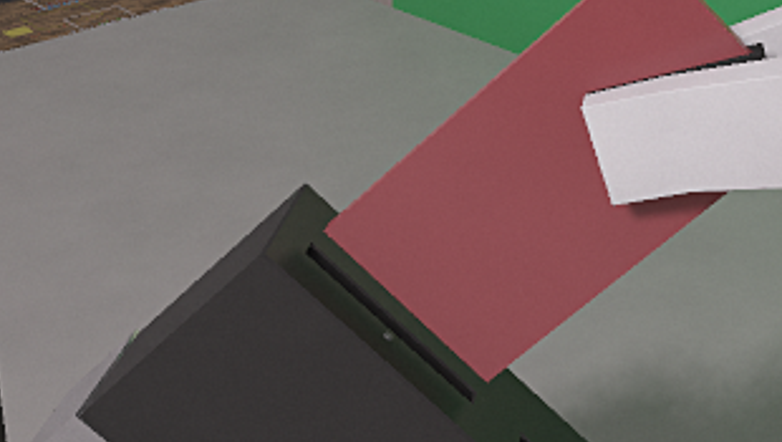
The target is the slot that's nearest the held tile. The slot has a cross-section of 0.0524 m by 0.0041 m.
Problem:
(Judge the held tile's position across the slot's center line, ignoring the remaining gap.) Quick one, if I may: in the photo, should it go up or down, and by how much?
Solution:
Down, 1.4 mm
